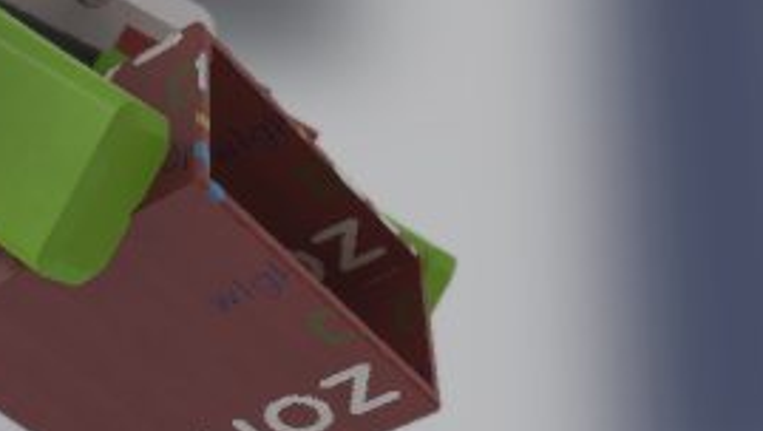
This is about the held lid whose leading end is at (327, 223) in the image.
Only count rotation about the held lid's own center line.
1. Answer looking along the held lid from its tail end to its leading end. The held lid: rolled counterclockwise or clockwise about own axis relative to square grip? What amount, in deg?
20° counterclockwise
